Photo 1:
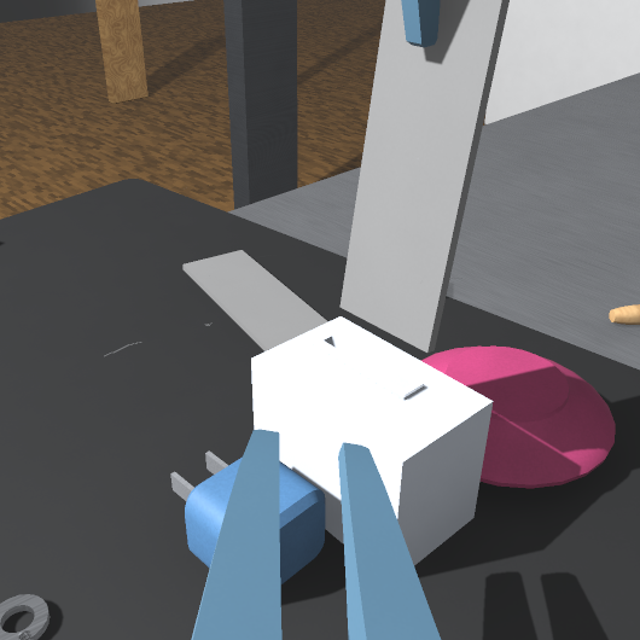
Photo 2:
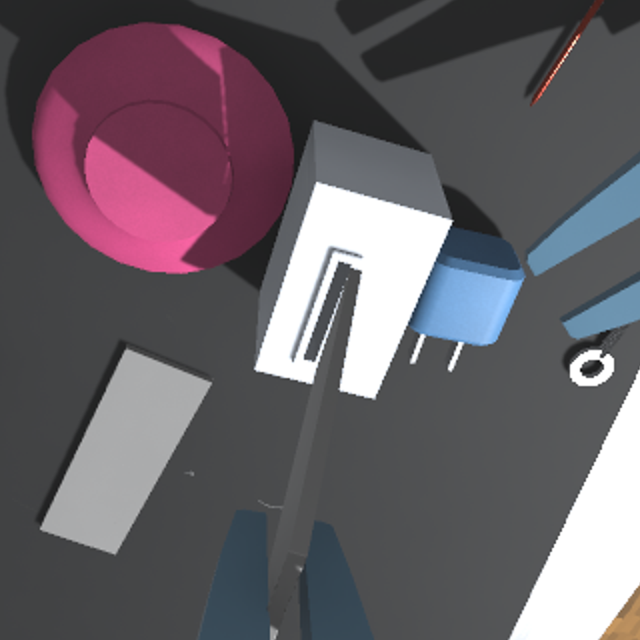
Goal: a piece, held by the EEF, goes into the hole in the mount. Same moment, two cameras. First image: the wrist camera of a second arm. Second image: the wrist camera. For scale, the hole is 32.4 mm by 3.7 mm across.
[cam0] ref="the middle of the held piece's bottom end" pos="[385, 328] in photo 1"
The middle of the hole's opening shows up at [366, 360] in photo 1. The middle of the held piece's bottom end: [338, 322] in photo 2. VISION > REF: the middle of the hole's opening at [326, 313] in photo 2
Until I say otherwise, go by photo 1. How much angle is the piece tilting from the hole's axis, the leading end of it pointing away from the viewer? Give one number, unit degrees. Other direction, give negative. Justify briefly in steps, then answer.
If it were straight, the piece would be seen about 58° from end-on
It's seen about 65° from end-on
Its back end leans 65 - 58 = 7° away from the viewer, so its leading end points toward the viewer
Answer: -7
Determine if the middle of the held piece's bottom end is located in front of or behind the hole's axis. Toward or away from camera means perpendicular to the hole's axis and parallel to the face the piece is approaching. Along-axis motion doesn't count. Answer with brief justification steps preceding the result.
Photo 1: leading end at [385, 328], hole at [366, 360]
Photo 2: leading end at [338, 322], hole at [326, 313]
Let g be the gap along the axis, d the offset away from photo 1's camera, and s the offset to the right in photo 1
s ≈ 4.7 mm
In photo 1 it looks 9.1 mm out along the axis: 0.83 g + 0.56 d - 0.01 s = 9.1
In photo 2 it looks 2.8 mm across the axis (right is positive): -0.93 d - 0.37 s = 2.8
Solving: g = 14.3 mm, d = -4.9 mm
Answer: In front
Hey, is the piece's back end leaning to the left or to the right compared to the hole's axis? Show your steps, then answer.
Leading end at [385, 328]
50 mm back along its center line: [418, 145]
If it were straight, that would be at [397, 149]
The difference has a component of 21.4 px to the right
At about 4.18 px/mm, that's 21.4 / 4.18 = 5.1 mm
Its back end leans asin(5.1 / 50) = 6° that way, so its leading end points to the left
Answer: Right
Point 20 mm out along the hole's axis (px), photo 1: [369, 300]
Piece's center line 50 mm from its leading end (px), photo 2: [311, 441]
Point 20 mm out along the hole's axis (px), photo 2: [328, 355]
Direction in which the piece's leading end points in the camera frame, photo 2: [0.15, -0.54, 0.83]
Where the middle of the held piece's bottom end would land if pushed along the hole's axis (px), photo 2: [336, 293]
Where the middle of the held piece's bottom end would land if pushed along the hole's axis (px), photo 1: [382, 371]
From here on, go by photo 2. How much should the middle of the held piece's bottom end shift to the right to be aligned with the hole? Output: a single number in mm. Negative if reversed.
-2.9
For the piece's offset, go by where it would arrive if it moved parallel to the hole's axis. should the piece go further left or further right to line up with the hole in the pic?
further left
